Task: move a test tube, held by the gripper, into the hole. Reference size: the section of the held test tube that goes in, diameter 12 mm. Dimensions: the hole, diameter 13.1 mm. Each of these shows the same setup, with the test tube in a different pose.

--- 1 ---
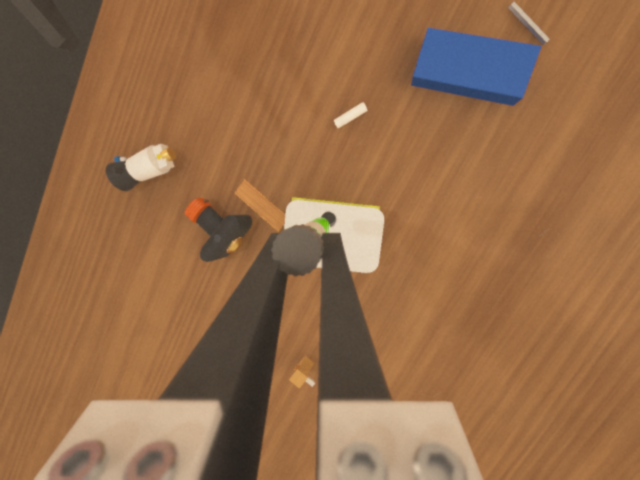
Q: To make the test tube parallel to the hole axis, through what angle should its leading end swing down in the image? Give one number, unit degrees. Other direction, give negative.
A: 0

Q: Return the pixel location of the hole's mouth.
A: [328, 219]

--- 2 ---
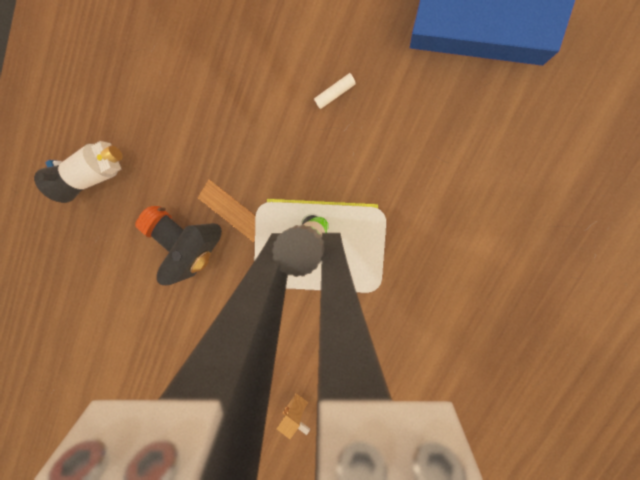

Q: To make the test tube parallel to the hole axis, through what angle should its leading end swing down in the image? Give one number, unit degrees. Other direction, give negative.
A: 0

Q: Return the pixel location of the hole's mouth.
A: [312, 225]

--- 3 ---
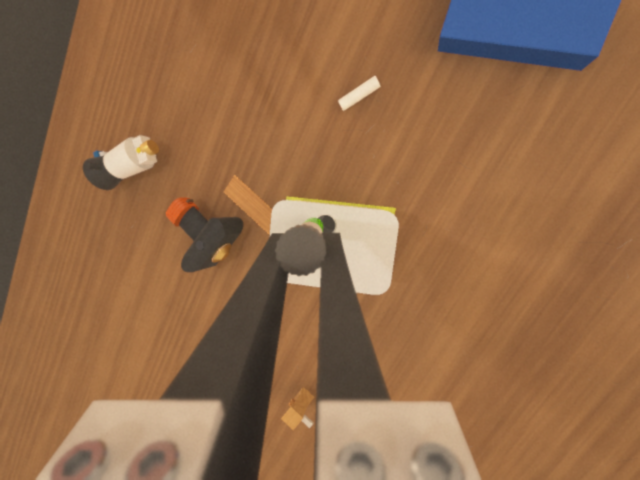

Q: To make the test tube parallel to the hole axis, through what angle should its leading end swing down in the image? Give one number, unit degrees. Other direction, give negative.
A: 0

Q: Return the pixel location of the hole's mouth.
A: [325, 225]

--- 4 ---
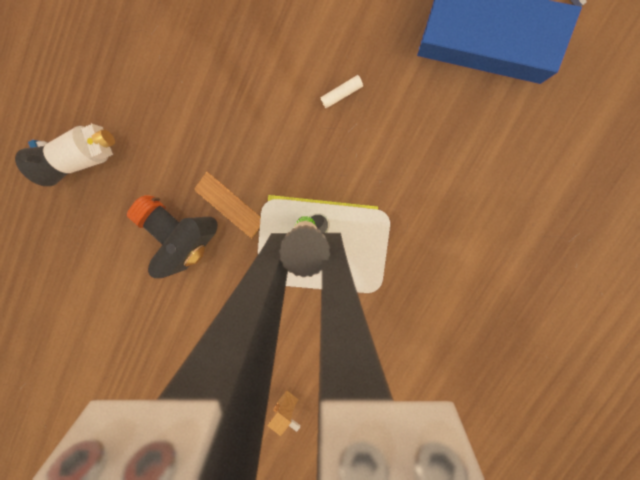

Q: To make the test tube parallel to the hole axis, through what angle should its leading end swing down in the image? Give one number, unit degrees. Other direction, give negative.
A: 0

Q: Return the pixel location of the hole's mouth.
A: [317, 224]

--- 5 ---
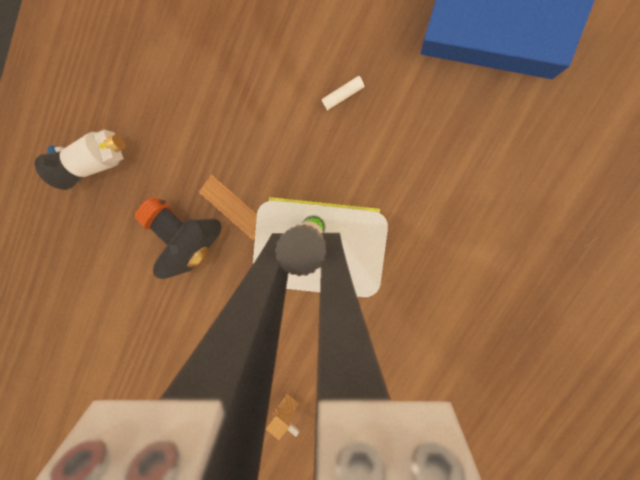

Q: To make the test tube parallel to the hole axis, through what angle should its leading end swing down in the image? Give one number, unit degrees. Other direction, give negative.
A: 0

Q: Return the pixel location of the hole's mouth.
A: [313, 226]

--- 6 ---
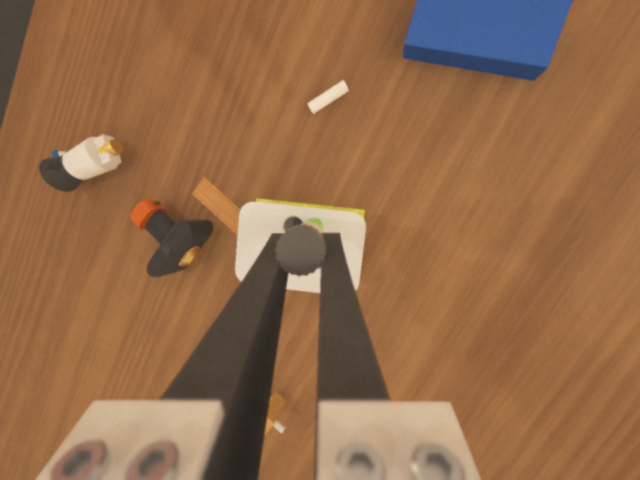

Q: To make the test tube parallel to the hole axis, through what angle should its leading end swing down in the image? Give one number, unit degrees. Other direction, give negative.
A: +1

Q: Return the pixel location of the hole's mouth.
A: [293, 226]

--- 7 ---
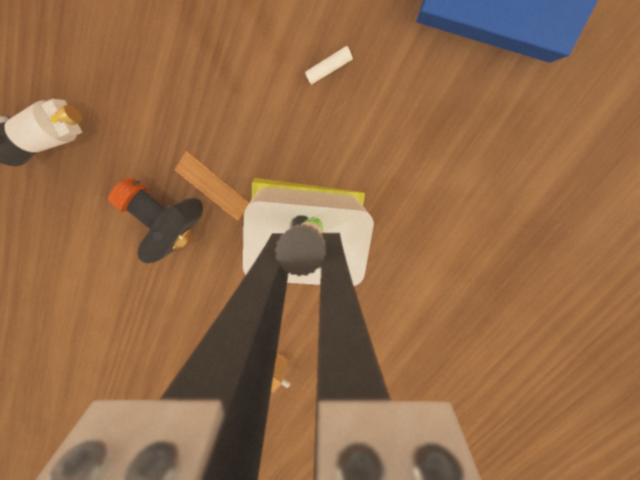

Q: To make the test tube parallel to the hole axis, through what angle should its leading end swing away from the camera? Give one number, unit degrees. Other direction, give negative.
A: -15

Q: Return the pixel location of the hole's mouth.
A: [301, 225]

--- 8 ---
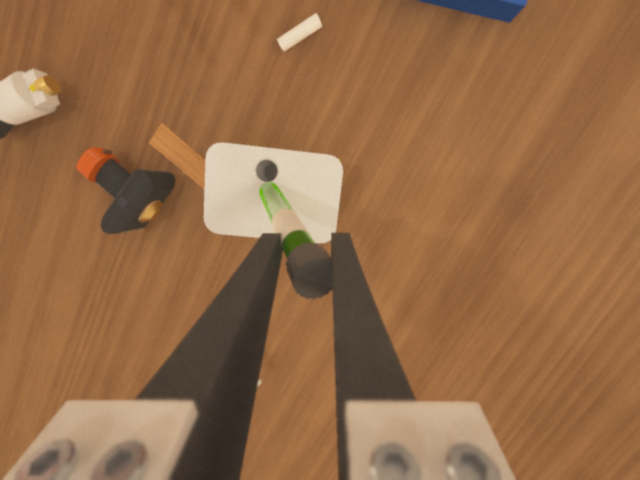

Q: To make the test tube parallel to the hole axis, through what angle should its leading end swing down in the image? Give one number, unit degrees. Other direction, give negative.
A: +14

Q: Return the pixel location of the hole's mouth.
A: [266, 170]
